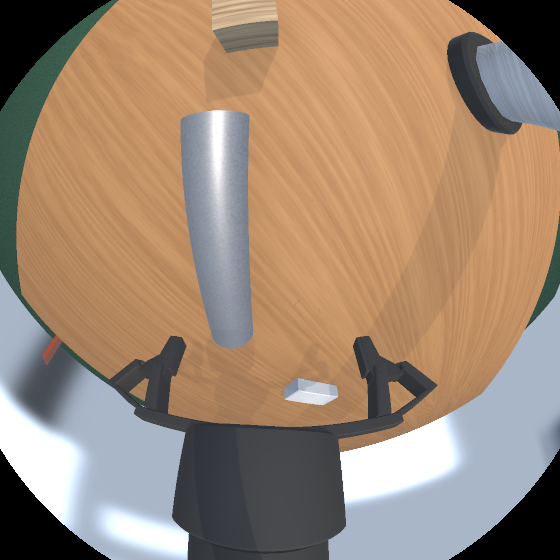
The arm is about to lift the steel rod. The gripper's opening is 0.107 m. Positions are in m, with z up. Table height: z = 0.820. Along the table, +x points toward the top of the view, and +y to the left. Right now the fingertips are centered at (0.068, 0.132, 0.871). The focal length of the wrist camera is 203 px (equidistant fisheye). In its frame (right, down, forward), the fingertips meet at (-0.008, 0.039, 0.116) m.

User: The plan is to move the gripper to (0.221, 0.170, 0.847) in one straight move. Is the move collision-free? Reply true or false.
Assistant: true
